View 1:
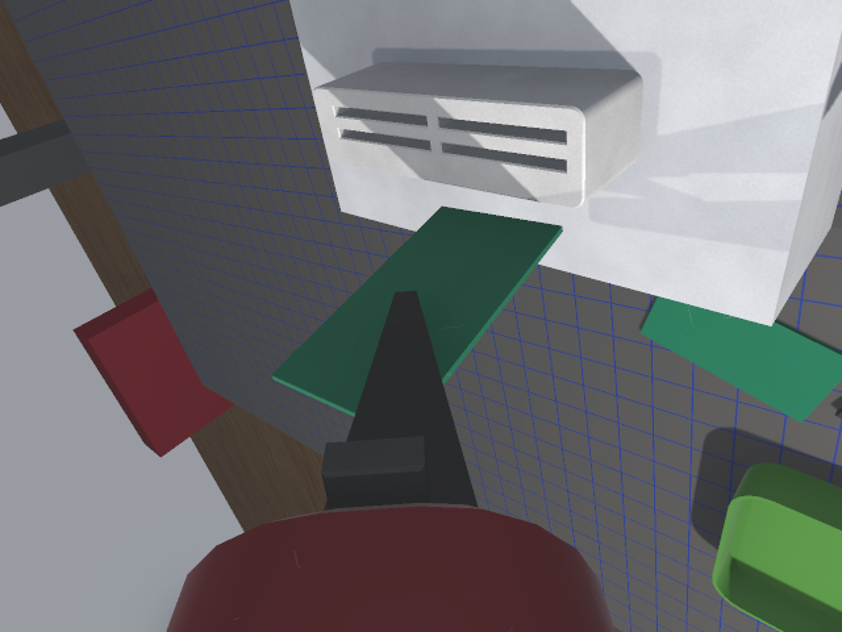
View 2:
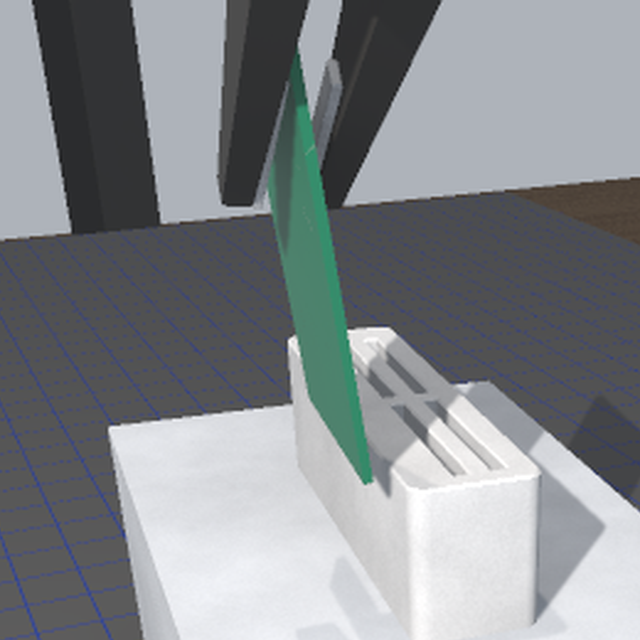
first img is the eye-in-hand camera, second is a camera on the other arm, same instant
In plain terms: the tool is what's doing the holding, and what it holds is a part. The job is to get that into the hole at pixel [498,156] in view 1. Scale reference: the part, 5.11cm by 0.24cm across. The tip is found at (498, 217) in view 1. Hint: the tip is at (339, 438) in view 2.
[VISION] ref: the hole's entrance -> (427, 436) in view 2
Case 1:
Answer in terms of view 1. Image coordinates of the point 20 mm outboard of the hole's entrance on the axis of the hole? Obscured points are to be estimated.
(463, 178)
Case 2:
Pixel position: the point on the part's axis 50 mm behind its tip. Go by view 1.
(423, 301)
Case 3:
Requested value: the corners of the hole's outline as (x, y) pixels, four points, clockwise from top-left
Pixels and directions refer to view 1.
(440, 143), (565, 160), (565, 171), (441, 152)
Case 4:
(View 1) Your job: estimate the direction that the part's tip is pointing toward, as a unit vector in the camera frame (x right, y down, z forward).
[0.56, -0.64, 0.53]
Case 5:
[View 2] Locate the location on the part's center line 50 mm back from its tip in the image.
(301, 233)
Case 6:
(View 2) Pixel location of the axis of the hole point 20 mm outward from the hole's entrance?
(425, 357)
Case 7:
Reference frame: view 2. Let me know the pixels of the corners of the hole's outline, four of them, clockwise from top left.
(390, 403), (403, 402), (469, 472), (454, 474)
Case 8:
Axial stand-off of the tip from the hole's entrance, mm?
2.3 mm
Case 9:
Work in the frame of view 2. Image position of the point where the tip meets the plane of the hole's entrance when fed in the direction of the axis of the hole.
(340, 447)
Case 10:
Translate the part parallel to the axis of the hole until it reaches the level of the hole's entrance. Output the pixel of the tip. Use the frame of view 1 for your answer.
(502, 215)
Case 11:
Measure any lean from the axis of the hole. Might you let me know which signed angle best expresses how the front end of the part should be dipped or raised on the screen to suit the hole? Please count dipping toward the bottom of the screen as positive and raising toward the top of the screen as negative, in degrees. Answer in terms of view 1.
+9°
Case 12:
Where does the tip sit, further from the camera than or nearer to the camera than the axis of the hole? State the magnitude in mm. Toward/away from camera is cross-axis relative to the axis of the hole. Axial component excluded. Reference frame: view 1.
Further, 13.4 mm
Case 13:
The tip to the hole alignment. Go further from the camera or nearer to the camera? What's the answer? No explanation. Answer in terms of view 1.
Nearer
